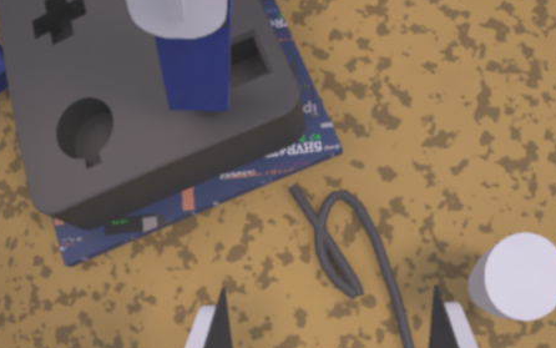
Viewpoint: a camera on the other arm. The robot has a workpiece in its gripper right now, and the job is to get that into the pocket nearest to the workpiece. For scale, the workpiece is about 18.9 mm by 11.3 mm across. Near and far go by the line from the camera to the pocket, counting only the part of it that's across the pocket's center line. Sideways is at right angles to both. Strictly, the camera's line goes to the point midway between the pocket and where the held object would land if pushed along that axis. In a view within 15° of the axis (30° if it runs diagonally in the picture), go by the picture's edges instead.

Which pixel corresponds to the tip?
(200, 94)

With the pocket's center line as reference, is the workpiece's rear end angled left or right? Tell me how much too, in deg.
right, 12 deg

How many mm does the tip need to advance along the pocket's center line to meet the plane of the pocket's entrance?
7.8 mm

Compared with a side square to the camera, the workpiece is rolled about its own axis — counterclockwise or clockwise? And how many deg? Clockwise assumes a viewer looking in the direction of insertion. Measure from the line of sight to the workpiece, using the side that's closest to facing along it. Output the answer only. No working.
clockwise, 8 deg

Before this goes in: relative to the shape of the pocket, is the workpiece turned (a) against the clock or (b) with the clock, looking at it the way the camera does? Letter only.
b

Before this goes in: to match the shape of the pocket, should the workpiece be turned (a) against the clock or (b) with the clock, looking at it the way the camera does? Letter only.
a

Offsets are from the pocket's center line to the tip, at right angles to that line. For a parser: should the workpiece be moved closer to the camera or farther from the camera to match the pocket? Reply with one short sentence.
It should be moved farther from the camera.

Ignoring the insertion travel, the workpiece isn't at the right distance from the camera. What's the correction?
Move it farther from the camera.

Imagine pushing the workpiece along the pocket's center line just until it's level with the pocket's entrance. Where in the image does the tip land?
(205, 104)

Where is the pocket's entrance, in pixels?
(228, 64)

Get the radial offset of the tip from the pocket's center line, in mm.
16.0 mm

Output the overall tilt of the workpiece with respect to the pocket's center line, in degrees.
12 deg
